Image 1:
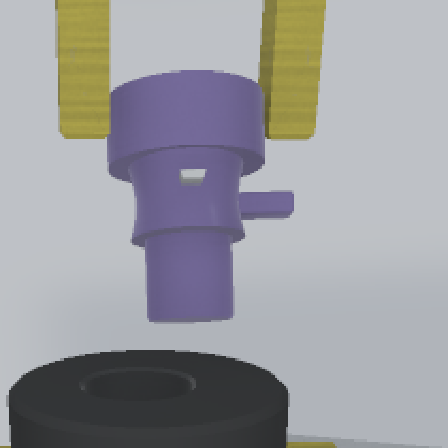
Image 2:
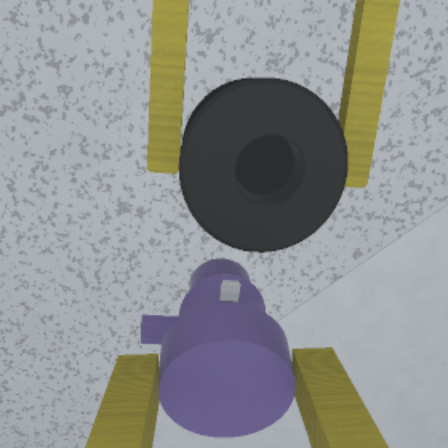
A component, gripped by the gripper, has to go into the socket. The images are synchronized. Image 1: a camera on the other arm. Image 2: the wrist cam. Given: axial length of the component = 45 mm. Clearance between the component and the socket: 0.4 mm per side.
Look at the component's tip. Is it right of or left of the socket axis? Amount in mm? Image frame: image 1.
right, 10 mm
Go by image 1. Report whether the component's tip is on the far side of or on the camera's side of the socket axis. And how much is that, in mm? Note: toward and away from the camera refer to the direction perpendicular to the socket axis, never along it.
far side, 33 mm
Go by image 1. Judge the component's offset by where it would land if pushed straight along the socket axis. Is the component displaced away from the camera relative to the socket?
Yes
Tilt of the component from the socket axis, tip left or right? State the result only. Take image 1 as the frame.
right
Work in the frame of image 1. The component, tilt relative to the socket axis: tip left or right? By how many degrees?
right, 2 degrees
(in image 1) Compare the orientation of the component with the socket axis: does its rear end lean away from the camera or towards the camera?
away
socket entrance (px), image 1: [138, 382]
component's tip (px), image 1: [190, 320]
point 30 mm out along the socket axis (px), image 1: [136, 202]
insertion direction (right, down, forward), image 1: [0.01, 0.95, 0.32]
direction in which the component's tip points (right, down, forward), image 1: [0.04, 1.00, 0.03]
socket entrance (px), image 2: [269, 170]
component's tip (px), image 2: [219, 283]
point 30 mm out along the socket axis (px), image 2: [285, 188]
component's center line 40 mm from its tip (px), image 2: [226, 377]
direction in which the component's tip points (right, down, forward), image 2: [-0.02, -0.64, 0.77]
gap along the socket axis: 4 mm
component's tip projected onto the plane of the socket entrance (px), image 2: [219, 279]
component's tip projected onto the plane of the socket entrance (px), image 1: [190, 337]
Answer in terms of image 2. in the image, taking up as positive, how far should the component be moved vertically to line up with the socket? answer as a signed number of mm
+32 mm
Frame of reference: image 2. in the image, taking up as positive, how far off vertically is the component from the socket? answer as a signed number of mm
-32 mm
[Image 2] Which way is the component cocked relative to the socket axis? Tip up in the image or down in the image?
up
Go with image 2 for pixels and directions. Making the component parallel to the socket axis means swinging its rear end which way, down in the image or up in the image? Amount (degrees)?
up, 17 degrees
